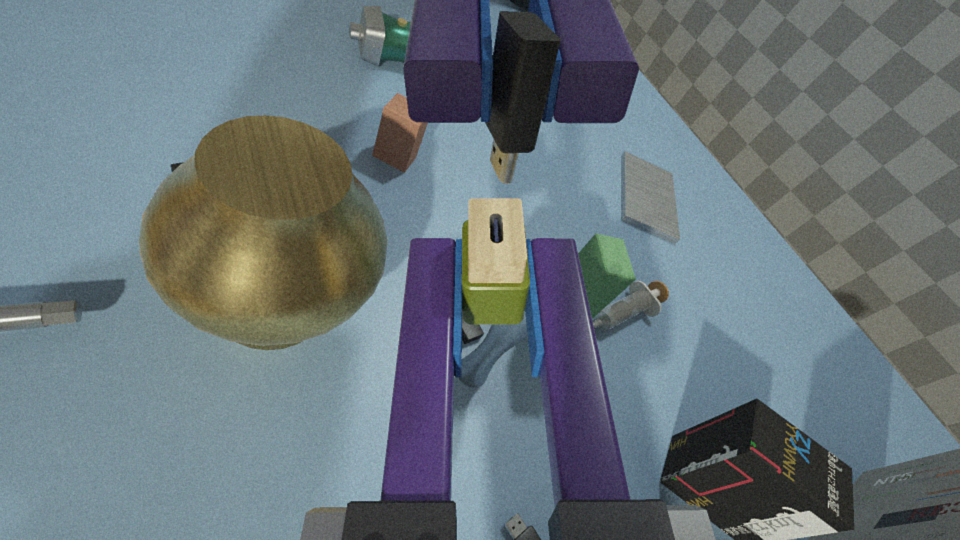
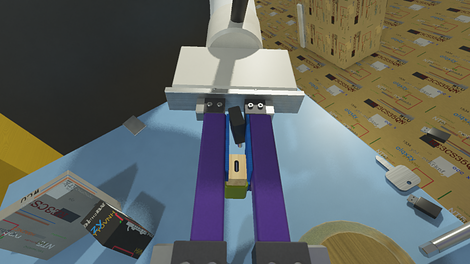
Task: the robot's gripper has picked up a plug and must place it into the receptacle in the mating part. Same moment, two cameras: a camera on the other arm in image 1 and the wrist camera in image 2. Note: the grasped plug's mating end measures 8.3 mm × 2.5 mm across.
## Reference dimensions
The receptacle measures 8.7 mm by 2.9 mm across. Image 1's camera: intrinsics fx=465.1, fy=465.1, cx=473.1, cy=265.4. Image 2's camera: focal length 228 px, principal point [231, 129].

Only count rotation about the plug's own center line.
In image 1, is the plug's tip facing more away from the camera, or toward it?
Away
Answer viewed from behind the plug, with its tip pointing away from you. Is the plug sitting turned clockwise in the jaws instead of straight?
No
